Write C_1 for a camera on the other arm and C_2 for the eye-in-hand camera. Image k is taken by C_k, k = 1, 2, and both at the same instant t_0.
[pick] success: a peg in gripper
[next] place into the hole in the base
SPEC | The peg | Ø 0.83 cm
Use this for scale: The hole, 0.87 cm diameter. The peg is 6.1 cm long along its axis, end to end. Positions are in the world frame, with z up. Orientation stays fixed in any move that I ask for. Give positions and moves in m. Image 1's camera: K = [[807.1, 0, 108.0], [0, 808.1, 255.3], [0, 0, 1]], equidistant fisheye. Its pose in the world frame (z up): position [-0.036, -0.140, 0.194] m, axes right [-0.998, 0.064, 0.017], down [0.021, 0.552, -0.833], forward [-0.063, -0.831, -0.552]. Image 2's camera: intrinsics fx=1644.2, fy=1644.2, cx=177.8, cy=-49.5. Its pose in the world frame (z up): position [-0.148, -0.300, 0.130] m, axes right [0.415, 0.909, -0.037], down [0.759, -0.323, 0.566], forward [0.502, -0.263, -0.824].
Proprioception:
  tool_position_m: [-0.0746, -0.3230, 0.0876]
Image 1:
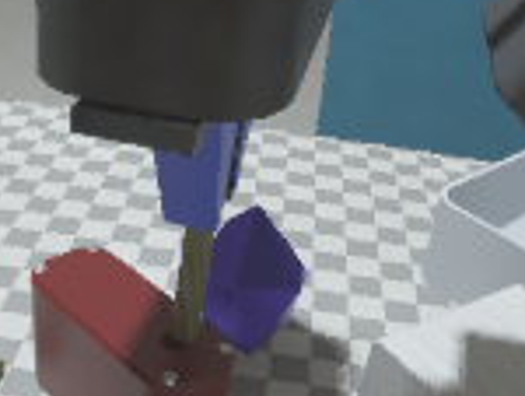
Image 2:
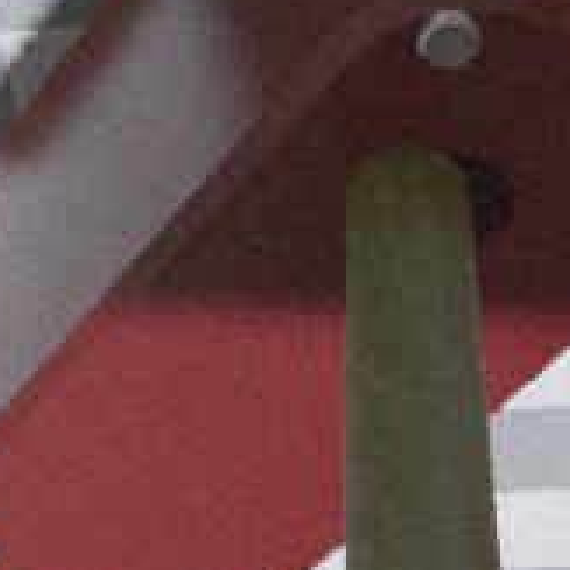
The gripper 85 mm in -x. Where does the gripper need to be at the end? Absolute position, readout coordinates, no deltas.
[-0.1596, -0.3230, 0.0876]
